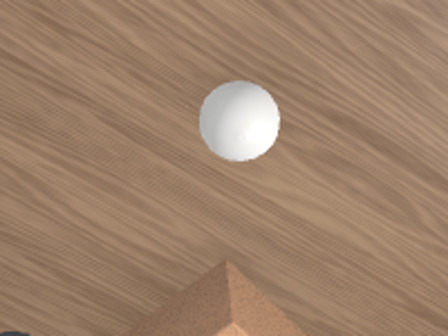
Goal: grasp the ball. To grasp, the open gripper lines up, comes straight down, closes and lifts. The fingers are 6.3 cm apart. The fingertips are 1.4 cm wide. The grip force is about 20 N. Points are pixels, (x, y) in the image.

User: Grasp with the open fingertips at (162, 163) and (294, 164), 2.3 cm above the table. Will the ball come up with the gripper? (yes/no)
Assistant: no
